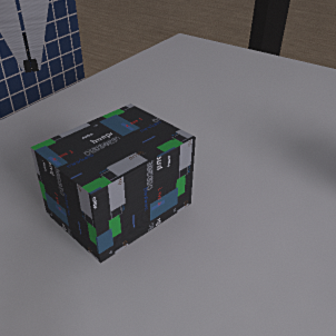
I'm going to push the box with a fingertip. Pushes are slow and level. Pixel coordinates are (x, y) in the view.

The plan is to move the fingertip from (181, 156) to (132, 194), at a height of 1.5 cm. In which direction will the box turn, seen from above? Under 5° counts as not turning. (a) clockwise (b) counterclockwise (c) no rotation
a
